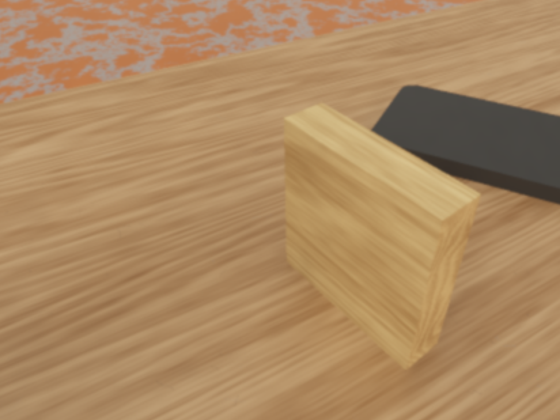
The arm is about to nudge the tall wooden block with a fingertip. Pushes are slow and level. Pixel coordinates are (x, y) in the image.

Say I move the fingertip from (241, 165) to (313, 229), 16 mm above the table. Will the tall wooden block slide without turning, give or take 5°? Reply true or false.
true
